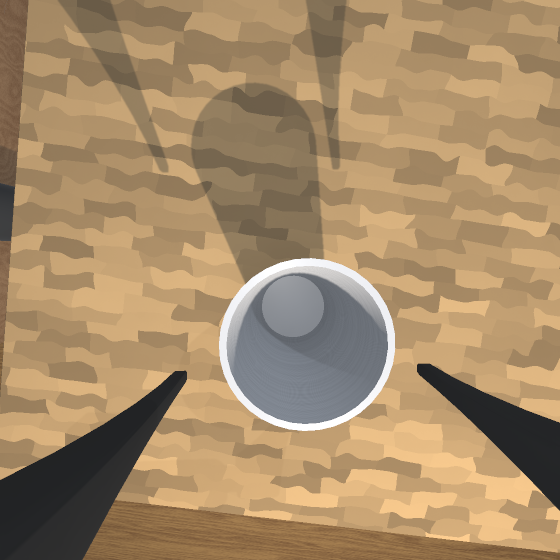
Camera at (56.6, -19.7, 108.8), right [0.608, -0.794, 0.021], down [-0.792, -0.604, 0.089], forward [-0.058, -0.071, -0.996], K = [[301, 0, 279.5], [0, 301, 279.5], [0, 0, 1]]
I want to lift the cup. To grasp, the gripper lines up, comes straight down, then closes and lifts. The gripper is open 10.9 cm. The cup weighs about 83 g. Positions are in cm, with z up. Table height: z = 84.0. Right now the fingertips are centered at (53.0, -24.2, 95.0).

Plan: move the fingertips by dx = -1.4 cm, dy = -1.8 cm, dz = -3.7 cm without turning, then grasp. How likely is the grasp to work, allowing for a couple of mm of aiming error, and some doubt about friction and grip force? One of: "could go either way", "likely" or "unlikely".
unlikely

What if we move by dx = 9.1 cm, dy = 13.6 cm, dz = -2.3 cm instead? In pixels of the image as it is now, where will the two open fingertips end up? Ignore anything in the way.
(85, 56) and (304, 53)

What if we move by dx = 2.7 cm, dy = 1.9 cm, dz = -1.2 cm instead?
(193, 301) and (409, 295)

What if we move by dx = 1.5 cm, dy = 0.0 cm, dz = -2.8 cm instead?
(217, 333) and (410, 328)

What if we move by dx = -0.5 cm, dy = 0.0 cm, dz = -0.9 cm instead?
(185, 376) and (402, 369)

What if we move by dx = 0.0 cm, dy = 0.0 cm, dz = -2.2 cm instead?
(198, 358) and (398, 352)

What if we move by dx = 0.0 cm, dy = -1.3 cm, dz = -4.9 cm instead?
(225, 355) and (396, 350)

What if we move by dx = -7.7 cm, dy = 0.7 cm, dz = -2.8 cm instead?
(111, 451) and (300, 445)

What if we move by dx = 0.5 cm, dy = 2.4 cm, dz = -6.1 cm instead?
(187, 311) and (350, 306)
